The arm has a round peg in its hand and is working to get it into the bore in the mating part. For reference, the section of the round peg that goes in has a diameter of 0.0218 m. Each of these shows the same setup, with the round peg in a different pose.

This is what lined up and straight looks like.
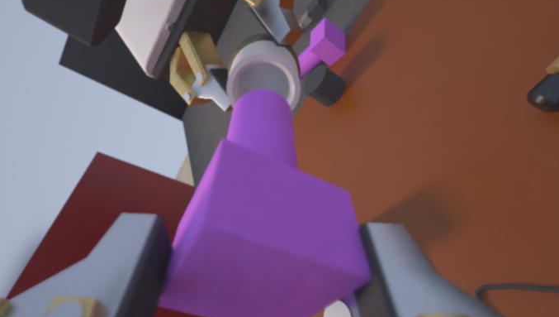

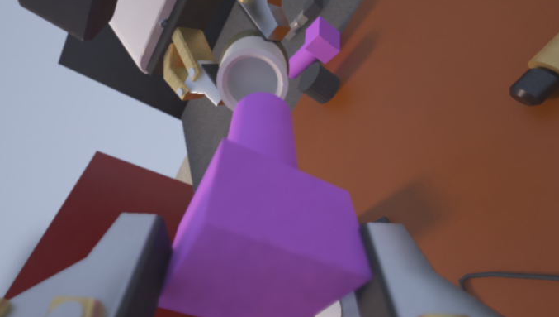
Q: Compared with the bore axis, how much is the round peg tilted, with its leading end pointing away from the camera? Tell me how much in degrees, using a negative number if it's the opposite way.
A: 1
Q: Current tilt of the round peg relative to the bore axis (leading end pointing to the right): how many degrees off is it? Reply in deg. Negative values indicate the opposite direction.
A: 0
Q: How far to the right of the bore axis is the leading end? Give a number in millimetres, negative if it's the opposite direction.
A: 5.2
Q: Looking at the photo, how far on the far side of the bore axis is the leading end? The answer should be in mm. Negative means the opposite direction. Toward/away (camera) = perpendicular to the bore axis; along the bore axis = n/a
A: 1.1
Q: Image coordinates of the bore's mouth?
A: (252, 85)
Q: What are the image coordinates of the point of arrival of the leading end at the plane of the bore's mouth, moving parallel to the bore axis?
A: (263, 88)

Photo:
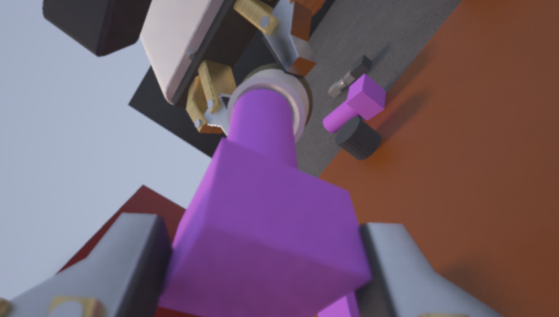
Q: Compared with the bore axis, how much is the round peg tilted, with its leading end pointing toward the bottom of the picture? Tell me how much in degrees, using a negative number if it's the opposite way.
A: -11
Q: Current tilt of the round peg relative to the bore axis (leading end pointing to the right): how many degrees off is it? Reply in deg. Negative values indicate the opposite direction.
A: -11
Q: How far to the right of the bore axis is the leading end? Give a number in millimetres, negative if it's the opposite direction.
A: 0.4
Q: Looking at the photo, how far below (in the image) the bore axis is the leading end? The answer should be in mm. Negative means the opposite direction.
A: -2.6
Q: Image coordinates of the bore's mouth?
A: (265, 118)
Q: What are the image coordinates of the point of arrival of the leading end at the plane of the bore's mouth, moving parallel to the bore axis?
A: (266, 111)

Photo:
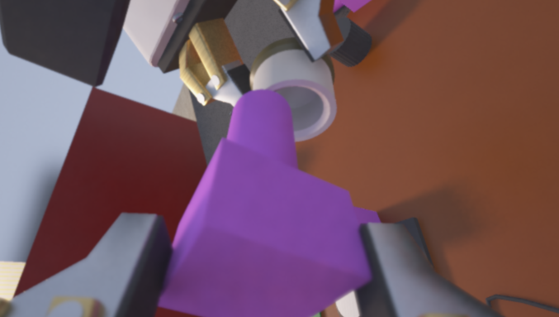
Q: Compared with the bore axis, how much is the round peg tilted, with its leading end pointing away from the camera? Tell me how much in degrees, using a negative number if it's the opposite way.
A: 15
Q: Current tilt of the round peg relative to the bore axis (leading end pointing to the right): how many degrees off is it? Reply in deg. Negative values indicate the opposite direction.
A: -1
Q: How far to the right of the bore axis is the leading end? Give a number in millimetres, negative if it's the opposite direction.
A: -11.6
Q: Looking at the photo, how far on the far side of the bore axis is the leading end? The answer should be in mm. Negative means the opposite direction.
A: -1.9
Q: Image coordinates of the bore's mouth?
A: (293, 114)
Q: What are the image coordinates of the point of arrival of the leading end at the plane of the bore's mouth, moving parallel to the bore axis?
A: (262, 111)

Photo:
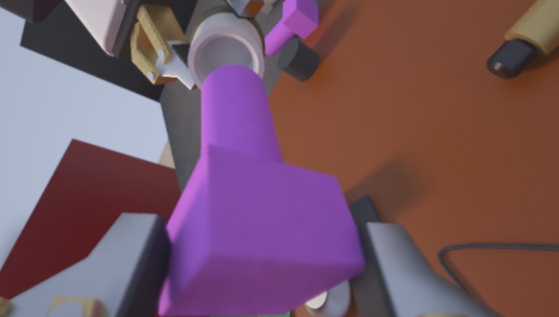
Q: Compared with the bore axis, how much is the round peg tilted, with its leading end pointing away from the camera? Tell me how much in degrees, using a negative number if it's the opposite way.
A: -5
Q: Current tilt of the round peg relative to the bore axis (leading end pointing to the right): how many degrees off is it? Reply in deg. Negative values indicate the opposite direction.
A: -6
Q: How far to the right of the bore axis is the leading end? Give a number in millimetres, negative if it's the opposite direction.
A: 3.5
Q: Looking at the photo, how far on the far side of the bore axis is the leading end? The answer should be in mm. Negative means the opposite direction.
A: -2.5
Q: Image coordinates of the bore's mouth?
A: (226, 67)
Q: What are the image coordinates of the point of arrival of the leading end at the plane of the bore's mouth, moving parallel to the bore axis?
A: (235, 62)

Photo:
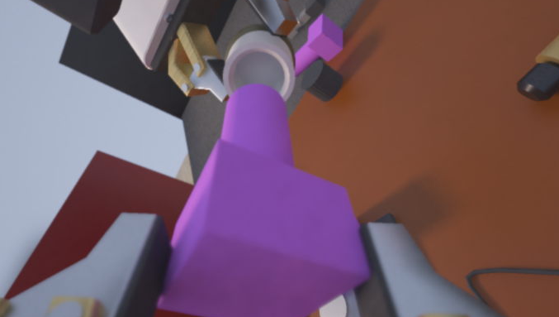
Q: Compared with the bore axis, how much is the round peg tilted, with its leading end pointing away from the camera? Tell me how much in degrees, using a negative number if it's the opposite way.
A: -2
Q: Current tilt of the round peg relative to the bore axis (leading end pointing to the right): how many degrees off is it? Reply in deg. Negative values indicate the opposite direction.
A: -2
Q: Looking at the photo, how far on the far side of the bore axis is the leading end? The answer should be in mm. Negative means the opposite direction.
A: 0.4
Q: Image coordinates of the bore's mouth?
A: (258, 80)
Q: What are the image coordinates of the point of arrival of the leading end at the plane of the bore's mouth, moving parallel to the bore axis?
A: (258, 81)

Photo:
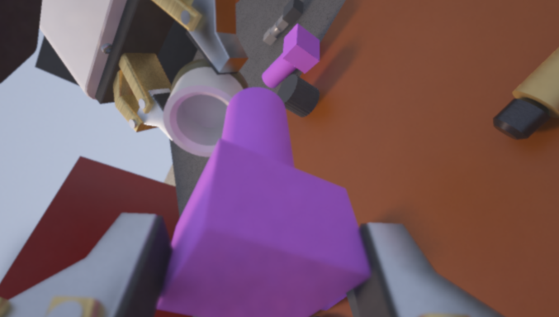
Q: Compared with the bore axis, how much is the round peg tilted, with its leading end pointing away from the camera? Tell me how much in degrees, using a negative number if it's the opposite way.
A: 0
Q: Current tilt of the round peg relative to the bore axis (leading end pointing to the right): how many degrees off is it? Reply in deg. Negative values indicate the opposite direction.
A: 0
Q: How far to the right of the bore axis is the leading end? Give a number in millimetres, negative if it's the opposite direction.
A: 18.4
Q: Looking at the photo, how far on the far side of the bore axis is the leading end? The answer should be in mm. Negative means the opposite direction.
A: -8.9
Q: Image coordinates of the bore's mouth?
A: (205, 124)
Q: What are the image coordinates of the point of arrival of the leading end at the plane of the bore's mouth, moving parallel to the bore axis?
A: (256, 112)

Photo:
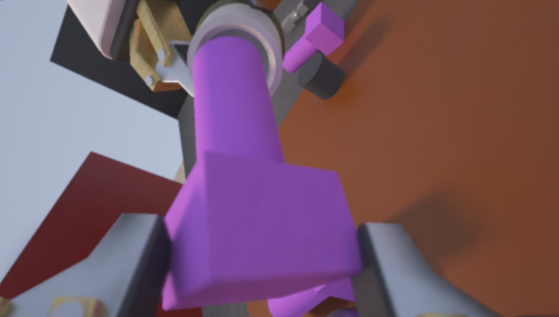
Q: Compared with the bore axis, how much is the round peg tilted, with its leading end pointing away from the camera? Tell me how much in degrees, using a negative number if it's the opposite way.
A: -16
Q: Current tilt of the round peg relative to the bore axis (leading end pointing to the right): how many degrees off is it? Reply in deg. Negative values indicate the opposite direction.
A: -16
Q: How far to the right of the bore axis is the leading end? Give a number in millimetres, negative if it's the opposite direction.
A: -2.1
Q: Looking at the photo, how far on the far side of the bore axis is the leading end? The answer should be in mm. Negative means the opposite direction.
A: -0.8
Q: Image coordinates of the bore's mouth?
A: (235, 68)
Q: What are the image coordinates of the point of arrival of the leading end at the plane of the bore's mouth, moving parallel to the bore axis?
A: (229, 63)
